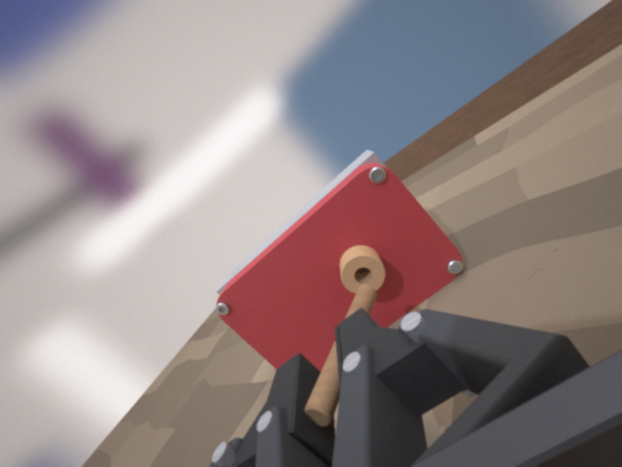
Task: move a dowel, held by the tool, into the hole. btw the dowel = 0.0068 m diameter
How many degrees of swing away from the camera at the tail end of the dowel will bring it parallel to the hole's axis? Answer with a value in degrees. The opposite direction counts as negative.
-5
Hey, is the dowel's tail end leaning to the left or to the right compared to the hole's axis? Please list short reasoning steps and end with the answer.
Tip at x=367, y=291
30 mm back along its center line: x=341, y=356
If it were straight, that would be at x=382, y=345
The difference has a component of 42.6 px to the left
At about 3.66 px/mm, that's 42.6 / 3.66 = 11.6 mm
Its tail end leans asin(11.6 / 30) = 23° that way, so its tip points to the right
Final answer: Left
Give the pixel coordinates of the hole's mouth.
x=363, y=275
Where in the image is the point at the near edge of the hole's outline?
x=361, y=267
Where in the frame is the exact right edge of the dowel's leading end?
x=375, y=291
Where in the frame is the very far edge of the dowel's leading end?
x=369, y=298
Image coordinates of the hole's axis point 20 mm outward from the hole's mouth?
x=369, y=300
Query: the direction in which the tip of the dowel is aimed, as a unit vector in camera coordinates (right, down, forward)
[0.39, -0.45, 0.80]
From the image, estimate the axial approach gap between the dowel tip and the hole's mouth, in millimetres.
13.7 mm
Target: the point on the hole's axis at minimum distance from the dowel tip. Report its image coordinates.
x=367, y=291
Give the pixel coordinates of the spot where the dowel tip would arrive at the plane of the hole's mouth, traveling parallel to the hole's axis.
x=363, y=275
